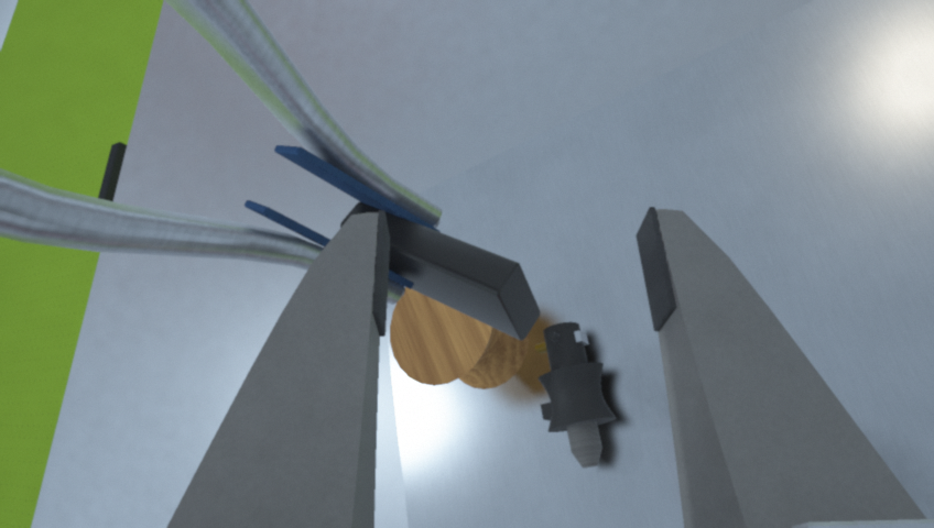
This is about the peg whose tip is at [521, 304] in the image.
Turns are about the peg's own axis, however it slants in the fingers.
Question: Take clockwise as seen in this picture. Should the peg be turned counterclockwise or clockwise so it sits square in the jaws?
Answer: Counterclockwise
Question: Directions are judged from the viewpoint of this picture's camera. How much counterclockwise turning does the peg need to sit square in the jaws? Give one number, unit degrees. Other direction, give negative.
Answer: +16.7
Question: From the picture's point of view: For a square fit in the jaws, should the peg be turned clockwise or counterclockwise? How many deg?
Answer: Counterclockwise, 16.7°
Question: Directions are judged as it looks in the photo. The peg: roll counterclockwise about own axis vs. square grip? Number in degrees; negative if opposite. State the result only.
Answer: -16.7
